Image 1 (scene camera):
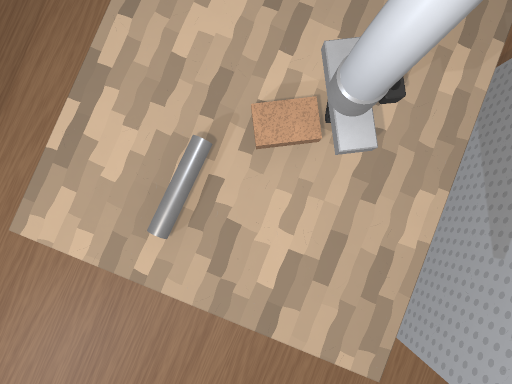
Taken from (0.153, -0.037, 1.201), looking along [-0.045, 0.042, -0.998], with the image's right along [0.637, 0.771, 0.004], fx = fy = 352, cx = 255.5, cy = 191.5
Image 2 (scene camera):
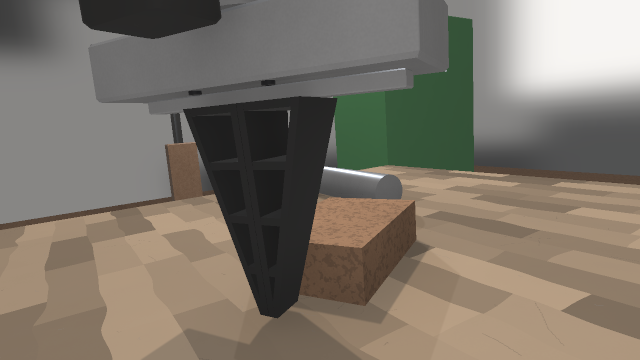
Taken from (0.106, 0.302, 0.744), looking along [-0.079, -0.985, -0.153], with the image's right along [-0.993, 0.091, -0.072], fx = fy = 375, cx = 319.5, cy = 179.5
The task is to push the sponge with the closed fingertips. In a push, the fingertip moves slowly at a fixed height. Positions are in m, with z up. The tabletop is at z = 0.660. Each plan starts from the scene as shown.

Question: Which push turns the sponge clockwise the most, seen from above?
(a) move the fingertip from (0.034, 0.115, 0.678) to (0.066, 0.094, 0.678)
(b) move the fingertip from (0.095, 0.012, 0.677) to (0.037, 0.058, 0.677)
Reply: (b)

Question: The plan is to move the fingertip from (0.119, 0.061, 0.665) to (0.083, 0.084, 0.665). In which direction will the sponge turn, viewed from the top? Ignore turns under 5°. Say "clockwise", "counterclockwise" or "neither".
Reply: neither

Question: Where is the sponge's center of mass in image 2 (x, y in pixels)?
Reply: (343, 238)

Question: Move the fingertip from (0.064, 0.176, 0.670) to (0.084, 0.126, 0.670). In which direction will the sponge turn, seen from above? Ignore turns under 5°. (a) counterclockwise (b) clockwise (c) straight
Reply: b

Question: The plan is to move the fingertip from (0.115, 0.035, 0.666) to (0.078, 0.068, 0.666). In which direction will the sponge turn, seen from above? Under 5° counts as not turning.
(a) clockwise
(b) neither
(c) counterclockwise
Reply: a
